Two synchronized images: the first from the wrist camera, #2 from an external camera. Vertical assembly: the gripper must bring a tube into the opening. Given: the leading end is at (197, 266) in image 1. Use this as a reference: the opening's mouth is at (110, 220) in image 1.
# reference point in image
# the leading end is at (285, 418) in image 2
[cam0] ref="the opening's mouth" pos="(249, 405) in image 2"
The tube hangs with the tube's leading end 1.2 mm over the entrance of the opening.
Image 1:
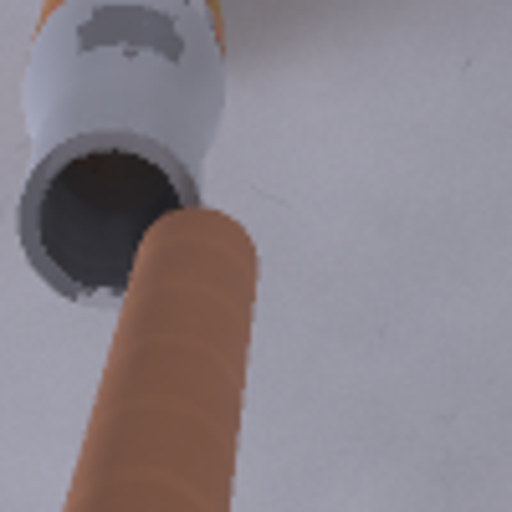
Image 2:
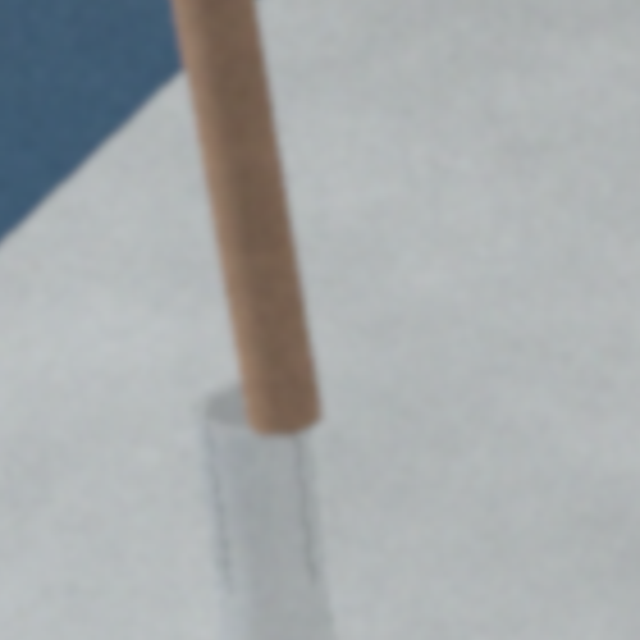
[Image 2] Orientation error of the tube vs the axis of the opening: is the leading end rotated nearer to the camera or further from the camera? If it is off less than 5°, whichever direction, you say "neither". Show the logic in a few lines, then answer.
If it were straight, the tube would be seen about 61° from end-on
It's seen about 62° from end-on
Its tail end leans 62 - 61 = 1° further from the camera, so its leading end points nearer to the camera
Answer: neither
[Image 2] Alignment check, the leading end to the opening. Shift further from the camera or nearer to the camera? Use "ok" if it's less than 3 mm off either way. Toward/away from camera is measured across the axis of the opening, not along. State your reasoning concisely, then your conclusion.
Image 2: leading end at (285, 418), opening at (249, 405)
Image 1: leading end at (197, 266), opening at (110, 220)
Let g be the gap along the axis, d the offset away from image 2's camera, and s the offset to the right in image 2
s ≈ 4.8 mm
In image 2 it looks -2.3 mm out along the axis: 0.87 g + 0.49 d = -2.3
In image 1 it looks 3.2 mm out along the axis: 0.23 g - 0.8 d - 0.56 s = 3.2
Solving: g = 1.3 mm, d = -7.0 mm
Answer: Further
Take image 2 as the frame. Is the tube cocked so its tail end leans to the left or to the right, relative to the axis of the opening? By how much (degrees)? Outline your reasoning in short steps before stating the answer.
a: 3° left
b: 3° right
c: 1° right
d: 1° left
Leading end at (285, 418)
50 mm back along its center line: (229, 85)
If it were straight, that would be at (248, 87)
The difference has a component of 18.7 px to the left
At about 7.63 px/mm, that's 18.7 / 7.63 = 2.5 mm
Its tail end leans asin(2.5 / 50) = 3° that way, so its leading end points to the right
Answer: a
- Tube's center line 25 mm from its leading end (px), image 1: (181, 344)
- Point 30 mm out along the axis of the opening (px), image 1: (101, 308)
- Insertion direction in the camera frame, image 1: [0.04, -0.26, 0.97]
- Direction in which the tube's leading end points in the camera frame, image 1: [0.10, -0.26, 0.96]
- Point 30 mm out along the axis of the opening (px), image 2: (226, 213)
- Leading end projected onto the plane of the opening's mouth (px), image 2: (286, 425)
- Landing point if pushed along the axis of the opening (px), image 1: (197, 263)
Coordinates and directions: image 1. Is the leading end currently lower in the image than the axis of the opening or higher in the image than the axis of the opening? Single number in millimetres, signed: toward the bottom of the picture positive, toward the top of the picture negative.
3.7
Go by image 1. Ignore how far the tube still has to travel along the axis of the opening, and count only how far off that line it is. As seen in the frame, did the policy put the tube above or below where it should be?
Below
